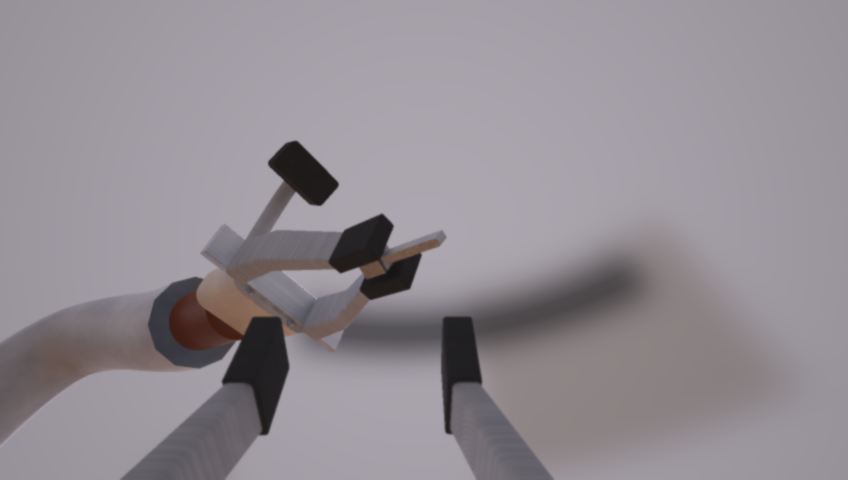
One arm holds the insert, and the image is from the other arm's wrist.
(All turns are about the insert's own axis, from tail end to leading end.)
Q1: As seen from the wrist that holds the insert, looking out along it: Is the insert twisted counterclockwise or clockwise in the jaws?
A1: counterclockwise
